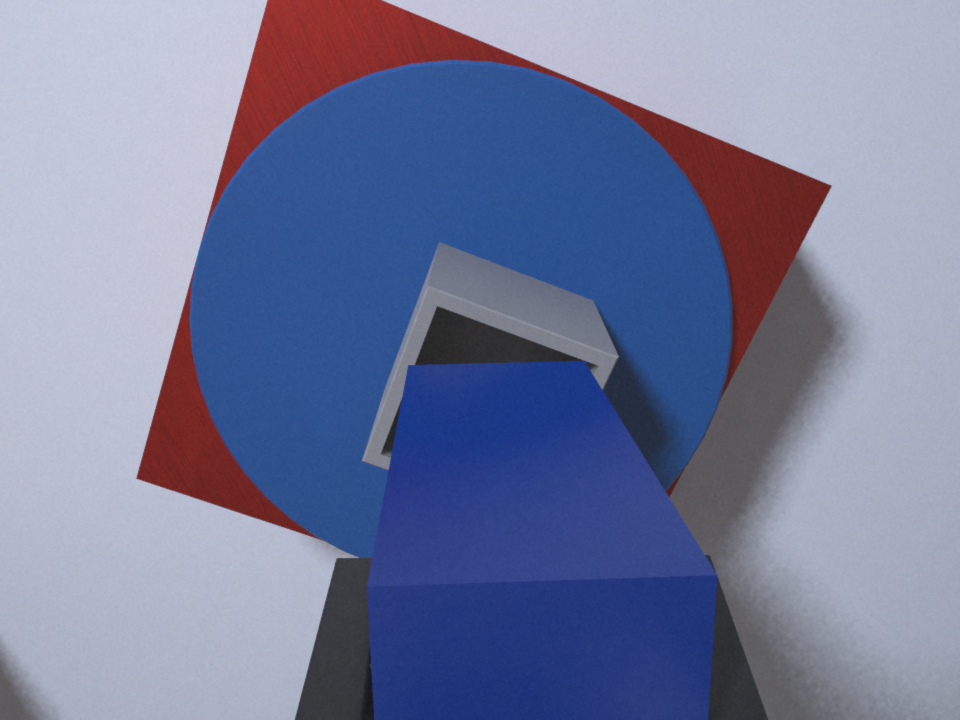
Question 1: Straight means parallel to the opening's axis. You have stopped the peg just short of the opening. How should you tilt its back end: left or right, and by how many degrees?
Left, 3°
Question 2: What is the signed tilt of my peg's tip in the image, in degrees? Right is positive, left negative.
-3°
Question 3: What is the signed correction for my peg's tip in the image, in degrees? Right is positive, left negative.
3°
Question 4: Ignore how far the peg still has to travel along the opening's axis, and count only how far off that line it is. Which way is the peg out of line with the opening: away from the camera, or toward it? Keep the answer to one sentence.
It is out of line toward the camera.
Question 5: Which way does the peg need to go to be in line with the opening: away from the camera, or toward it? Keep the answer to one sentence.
It needs to go away from the camera.
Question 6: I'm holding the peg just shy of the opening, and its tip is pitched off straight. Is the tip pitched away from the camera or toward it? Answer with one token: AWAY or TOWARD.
AWAY
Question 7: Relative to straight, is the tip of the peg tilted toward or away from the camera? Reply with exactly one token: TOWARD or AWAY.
AWAY
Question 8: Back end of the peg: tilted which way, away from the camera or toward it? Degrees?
Toward the camera, 5°
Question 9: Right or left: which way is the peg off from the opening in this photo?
It's off to the right.
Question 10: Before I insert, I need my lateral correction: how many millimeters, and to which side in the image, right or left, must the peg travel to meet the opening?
2 mm, left
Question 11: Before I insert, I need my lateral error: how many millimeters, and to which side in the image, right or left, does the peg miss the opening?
2 mm, right
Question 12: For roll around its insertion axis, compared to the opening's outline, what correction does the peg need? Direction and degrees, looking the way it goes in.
Clockwise 22°
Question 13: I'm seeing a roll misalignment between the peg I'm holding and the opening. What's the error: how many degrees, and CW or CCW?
22° CCW
